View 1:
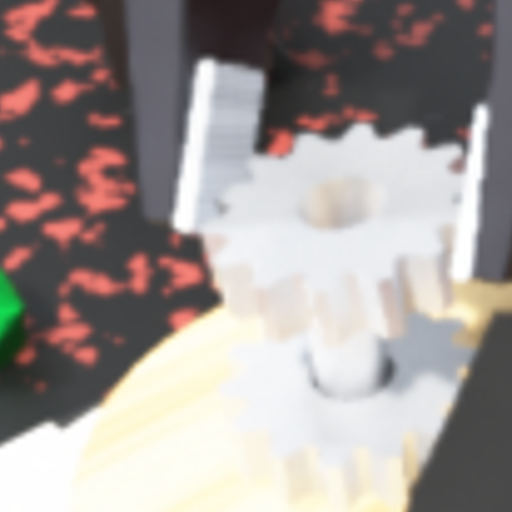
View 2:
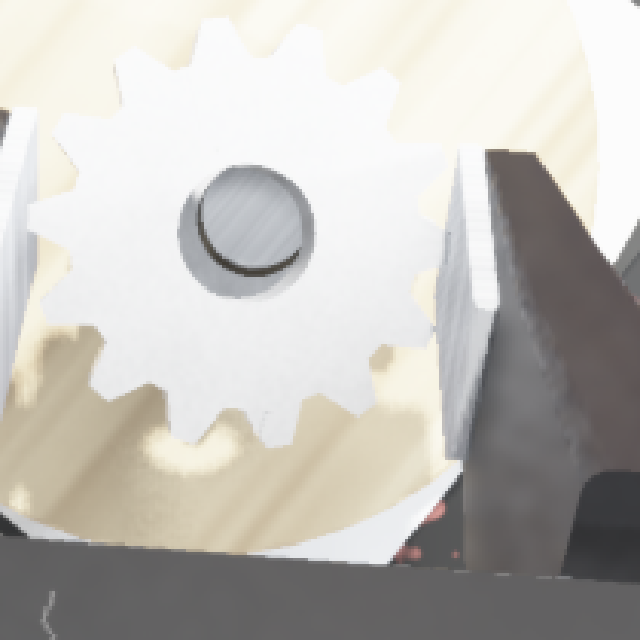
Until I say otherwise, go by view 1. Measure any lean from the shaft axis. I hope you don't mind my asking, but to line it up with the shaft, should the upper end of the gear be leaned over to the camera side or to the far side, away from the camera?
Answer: Camera side
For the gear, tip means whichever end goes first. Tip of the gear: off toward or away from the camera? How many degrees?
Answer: Toward, 4°
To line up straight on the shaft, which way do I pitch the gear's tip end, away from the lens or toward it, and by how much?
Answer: Away from the lens, 4°
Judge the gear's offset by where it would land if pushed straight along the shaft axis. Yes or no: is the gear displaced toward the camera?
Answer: No
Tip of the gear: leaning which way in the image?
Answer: Right
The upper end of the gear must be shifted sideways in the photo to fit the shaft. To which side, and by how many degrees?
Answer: Right, 4°
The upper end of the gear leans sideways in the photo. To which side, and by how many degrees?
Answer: Left, 4°
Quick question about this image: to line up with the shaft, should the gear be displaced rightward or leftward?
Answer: It should be displaced leftward.
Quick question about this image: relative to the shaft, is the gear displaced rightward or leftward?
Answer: It's displaced rightward.
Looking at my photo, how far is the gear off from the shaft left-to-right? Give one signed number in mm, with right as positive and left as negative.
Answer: +2 mm
